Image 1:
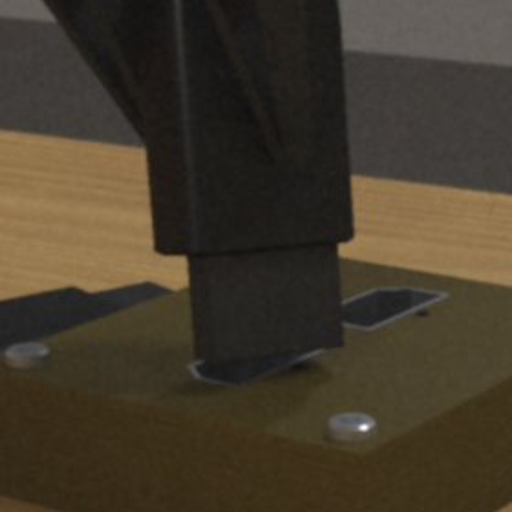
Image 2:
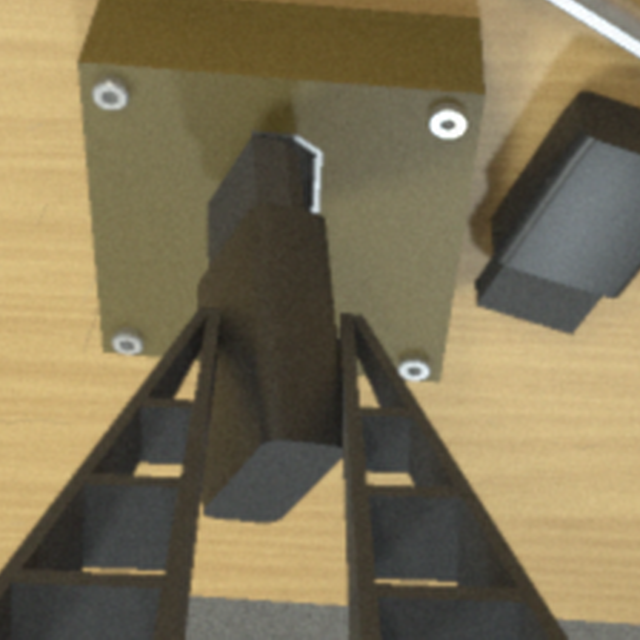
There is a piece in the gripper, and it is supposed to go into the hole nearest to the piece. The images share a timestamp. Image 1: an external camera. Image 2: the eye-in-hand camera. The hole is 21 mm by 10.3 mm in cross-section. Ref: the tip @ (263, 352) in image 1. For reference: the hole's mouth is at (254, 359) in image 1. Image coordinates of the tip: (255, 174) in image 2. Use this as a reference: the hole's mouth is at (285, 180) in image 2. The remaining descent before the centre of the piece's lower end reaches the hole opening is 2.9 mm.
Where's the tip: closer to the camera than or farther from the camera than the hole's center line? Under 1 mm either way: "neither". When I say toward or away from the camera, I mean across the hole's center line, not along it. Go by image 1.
closer
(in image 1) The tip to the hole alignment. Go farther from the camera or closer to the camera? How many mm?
6 mm farther
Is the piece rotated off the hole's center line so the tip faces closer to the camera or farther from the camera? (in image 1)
closer
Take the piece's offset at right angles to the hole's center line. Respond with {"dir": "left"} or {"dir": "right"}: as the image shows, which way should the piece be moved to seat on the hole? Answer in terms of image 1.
{"dir": "left"}
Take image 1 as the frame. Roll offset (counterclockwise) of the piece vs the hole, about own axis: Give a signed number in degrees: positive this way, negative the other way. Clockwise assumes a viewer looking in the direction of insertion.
-22
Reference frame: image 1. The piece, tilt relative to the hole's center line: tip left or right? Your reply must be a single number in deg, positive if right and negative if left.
2
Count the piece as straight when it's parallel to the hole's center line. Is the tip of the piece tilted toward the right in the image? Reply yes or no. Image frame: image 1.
yes
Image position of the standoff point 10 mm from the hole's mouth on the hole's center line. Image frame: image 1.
(251, 290)
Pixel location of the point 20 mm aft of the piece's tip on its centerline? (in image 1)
(252, 206)
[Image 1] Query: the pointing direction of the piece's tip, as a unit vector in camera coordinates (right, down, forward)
[0.06, 0.98, 0.21]
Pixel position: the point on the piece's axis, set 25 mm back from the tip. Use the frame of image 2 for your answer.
(263, 313)
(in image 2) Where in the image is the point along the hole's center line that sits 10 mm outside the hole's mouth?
(279, 226)
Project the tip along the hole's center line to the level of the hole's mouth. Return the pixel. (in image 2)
(257, 162)
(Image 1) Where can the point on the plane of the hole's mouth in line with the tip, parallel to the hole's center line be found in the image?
(264, 372)
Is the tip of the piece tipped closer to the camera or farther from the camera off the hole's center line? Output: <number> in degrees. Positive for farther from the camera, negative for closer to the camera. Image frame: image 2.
-7
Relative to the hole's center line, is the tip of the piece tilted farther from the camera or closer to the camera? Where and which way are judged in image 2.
closer
